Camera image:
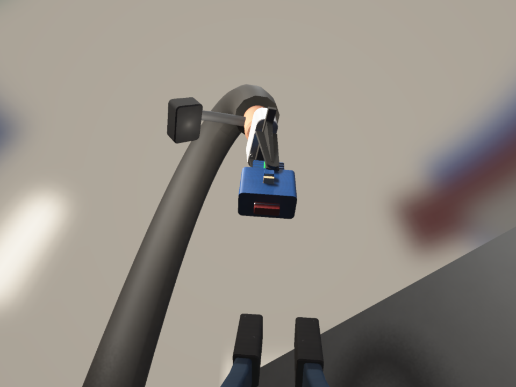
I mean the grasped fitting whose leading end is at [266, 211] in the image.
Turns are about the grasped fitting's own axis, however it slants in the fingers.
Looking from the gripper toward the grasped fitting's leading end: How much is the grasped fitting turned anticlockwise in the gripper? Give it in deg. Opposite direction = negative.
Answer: -9

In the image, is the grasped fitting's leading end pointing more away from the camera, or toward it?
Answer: toward
